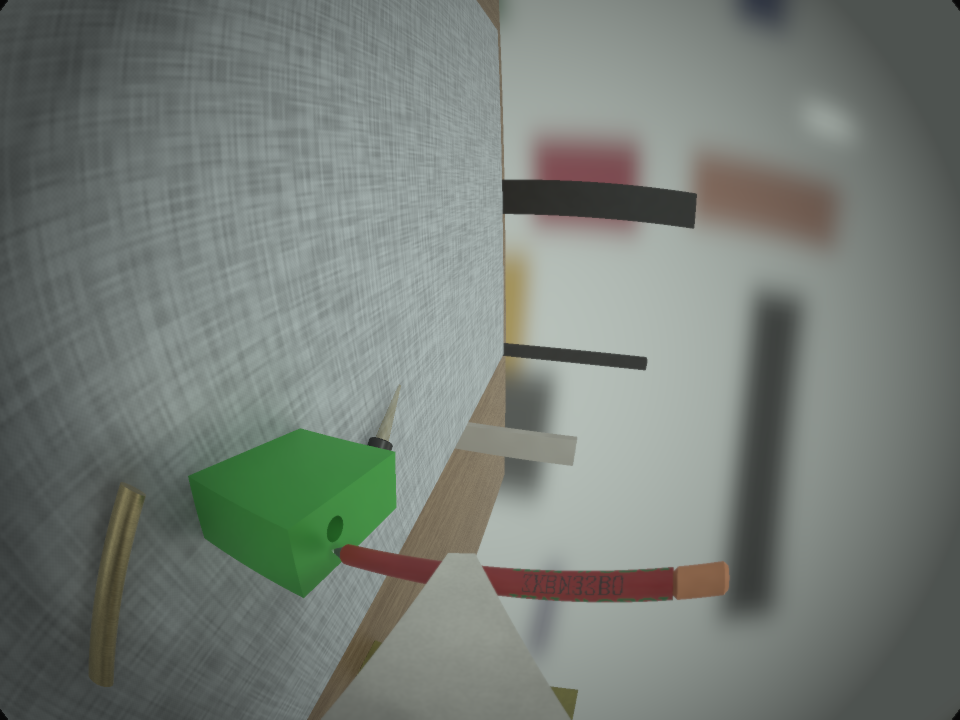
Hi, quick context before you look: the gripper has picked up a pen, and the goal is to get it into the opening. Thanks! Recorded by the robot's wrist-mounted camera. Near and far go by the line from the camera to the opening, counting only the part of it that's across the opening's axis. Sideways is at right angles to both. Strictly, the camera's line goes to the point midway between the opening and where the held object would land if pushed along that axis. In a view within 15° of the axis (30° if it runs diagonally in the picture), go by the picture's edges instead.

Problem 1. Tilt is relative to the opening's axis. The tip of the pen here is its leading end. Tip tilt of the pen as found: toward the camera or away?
As found, the tip is tilted 21.2° away from the camera.
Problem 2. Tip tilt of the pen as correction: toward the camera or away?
As correction, the tip should be tilted 21.2° toward the camera.
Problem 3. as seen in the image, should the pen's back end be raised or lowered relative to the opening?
it should be lowered.
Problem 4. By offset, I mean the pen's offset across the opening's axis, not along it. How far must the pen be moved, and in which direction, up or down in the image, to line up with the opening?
7.9 mm up
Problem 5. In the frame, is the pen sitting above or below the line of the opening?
Below
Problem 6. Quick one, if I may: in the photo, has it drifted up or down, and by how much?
Down, 7.9 mm
